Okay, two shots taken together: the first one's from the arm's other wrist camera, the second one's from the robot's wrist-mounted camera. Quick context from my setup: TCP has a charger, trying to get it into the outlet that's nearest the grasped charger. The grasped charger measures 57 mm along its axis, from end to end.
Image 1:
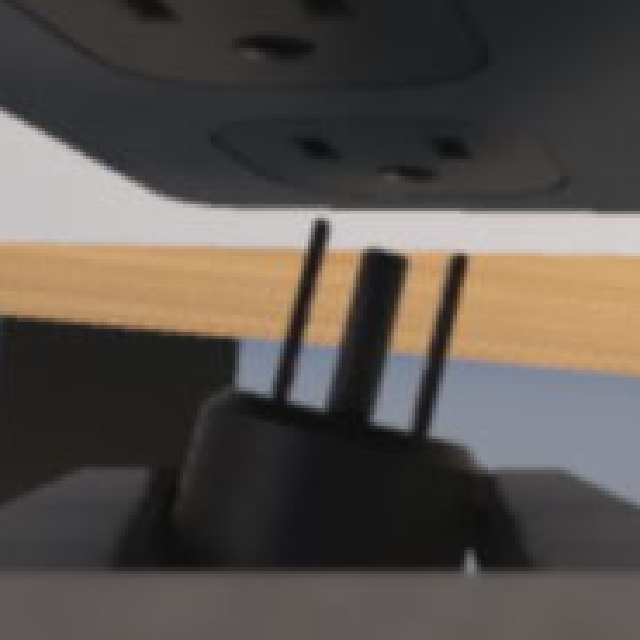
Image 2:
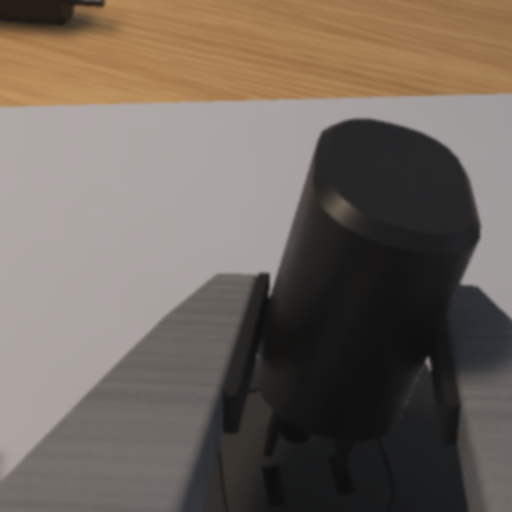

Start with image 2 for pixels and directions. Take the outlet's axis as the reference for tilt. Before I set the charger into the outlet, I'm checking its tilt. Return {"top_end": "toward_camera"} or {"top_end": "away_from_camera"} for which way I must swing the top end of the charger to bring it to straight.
{"top_end": "toward_camera"}
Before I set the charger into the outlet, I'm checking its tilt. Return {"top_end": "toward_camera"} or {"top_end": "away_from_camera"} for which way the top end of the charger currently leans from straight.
{"top_end": "away_from_camera"}
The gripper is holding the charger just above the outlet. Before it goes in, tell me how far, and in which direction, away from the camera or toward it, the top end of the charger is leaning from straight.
3 degrees, away from the camera
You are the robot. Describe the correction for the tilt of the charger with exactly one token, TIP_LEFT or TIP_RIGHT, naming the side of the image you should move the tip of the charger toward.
TIP_RIGHT
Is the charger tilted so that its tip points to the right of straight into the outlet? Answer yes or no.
no
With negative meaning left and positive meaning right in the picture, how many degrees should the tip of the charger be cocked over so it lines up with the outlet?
10°
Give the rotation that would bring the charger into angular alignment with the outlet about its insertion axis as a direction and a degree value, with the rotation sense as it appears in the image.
anticlockwise 16 deg
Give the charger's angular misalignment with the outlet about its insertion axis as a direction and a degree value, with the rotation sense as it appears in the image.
clockwise 16 deg
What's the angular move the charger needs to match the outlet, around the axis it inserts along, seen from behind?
16 degrees counterclockwise
